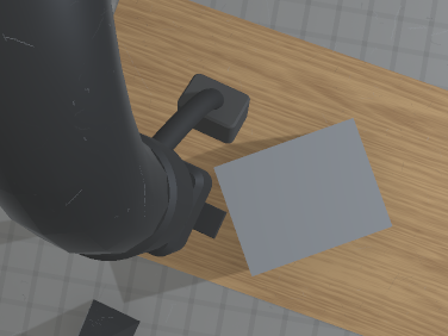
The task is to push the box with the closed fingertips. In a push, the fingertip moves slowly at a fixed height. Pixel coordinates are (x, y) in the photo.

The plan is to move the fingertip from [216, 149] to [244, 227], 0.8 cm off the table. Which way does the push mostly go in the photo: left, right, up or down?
down

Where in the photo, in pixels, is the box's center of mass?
[302, 197]

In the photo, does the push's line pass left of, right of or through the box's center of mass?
Left of it

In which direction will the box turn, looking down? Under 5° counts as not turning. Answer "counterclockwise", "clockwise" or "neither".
counterclockwise
